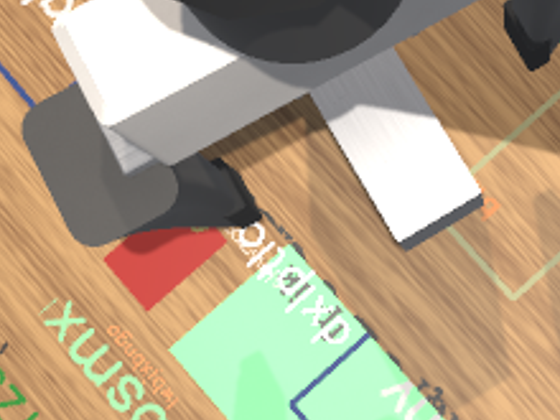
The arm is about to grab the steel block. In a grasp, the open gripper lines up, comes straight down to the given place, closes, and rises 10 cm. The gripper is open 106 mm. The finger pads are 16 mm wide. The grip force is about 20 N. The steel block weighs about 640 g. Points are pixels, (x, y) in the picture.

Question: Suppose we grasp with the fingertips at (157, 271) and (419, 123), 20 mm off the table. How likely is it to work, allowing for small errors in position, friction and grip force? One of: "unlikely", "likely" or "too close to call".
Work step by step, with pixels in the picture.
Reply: Way in: a finger hits the steel block at (417, 86).
Answer: unlikely
